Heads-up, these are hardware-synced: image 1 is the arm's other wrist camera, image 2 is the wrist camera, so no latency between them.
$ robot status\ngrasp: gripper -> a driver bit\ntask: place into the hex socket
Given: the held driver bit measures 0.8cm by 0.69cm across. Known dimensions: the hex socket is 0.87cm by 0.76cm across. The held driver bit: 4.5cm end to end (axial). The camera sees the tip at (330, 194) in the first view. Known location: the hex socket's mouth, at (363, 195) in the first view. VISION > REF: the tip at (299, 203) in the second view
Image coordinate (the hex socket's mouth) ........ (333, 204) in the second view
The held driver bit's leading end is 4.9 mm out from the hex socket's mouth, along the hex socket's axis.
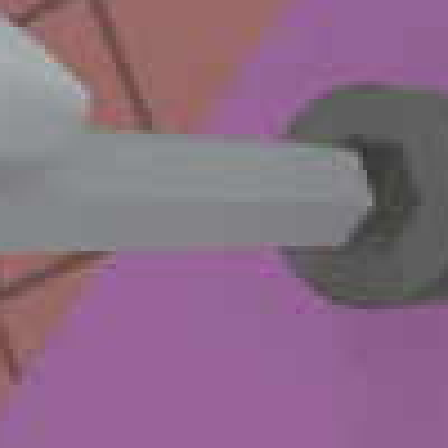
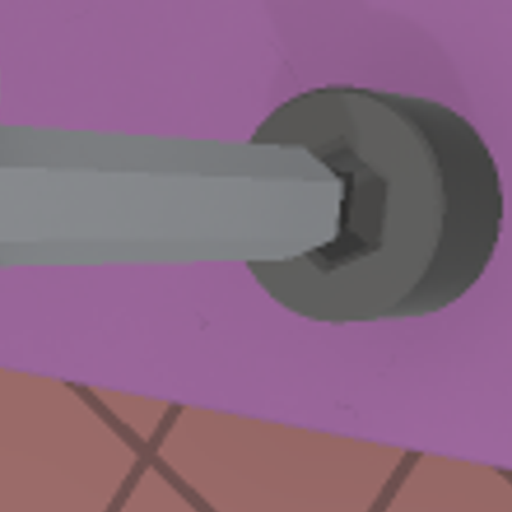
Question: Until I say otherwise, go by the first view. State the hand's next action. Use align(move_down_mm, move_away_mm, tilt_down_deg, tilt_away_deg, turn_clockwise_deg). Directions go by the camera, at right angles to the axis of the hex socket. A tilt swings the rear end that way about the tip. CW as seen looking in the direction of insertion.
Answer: align(0.0, 0.0, 0, 1, 0)
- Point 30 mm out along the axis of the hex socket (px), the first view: (117, 188)
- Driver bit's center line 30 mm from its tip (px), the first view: (70, 187)
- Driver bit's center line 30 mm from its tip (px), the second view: (30, 196)
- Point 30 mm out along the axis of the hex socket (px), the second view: (85, 196)
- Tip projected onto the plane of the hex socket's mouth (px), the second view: (333, 204)
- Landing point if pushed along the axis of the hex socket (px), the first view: (363, 195)
